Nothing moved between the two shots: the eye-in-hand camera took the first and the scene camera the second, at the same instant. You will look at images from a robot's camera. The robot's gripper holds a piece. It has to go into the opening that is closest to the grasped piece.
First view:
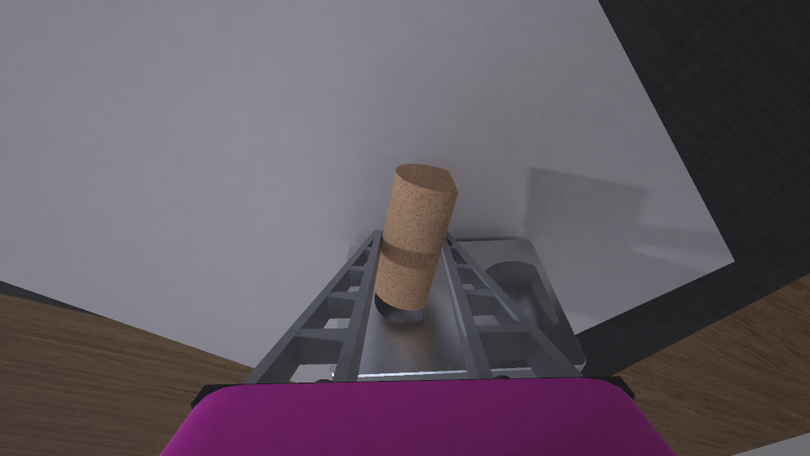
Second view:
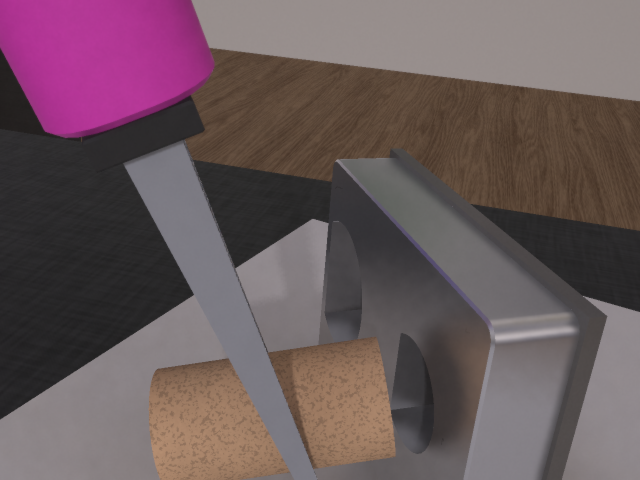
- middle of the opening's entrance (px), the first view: (405, 296)
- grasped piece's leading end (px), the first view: (405, 288)
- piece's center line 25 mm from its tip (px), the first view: (414, 251)
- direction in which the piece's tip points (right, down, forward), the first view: [-0.20, 0.87, 0.46]
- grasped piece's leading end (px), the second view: (384, 395)
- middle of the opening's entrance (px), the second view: (407, 392)
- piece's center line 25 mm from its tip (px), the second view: (303, 407)
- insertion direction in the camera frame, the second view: [0.96, -0.06, 0.29]
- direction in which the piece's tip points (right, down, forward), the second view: [0.99, -0.15, 0.00]
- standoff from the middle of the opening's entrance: 8 mm
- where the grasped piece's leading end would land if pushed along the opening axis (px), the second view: (407, 392)
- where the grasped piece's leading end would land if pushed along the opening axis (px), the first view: (405, 296)
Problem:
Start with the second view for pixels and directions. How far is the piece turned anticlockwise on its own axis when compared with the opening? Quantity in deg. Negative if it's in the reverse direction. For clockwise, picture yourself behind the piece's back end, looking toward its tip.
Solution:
-1.3
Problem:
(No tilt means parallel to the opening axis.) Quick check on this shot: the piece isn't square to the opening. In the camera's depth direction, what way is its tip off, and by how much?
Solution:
Toward the camera, 17.5°
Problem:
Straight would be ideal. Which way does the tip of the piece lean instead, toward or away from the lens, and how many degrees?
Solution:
Toward the lens, 17.5°
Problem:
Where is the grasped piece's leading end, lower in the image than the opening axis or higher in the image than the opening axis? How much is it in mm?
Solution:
0 mm
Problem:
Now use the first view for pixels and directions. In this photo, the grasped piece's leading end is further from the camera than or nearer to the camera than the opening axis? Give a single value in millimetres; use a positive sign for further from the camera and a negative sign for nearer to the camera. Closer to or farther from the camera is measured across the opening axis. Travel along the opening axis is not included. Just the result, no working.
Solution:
0
